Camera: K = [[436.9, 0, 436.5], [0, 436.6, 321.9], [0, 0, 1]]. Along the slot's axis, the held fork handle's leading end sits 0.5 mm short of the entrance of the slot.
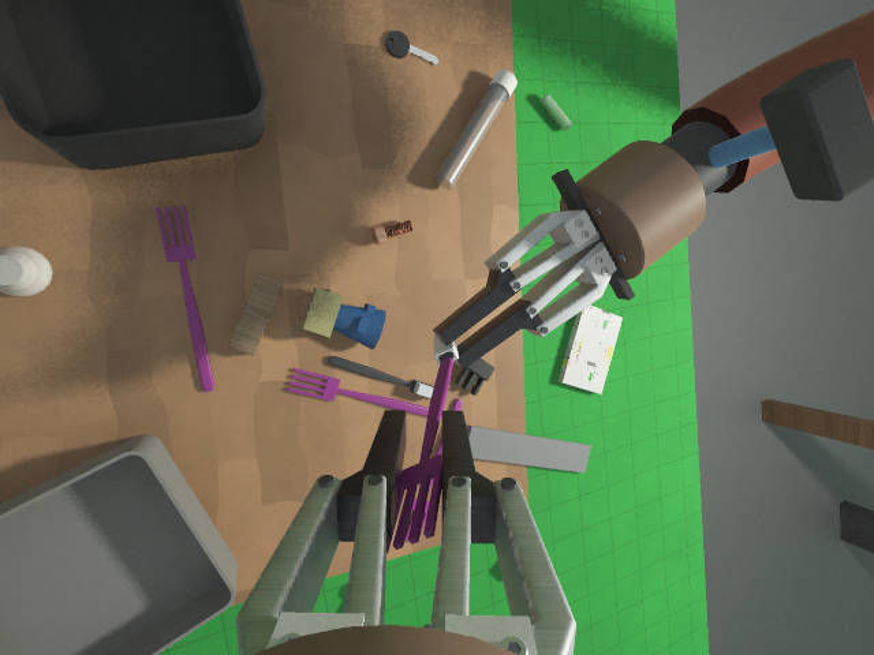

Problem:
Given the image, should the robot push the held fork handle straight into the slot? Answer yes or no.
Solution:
No. Swing the held fork handle's rear end 7° to the right and 3° nearer to the camera, pivoting on its leading end. Roll it 5° clockwise, as seen from its rear end. Move the held fork handle 0.6 mm to the left and 1.6 mm nearer to the camera. Then push it straight in.

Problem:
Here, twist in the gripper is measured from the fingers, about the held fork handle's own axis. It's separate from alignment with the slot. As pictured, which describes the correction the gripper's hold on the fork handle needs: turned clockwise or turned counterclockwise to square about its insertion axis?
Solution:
It needs to be turned clockwise.

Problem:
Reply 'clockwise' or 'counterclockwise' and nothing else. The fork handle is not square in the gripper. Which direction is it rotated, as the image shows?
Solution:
counterclockwise
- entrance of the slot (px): [446, 357]
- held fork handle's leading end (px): [447, 360]
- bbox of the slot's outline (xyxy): [438, 351, 454, 362]
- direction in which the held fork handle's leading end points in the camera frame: [0.11, -0.32, 0.94]
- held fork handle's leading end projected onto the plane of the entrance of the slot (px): [447, 359]
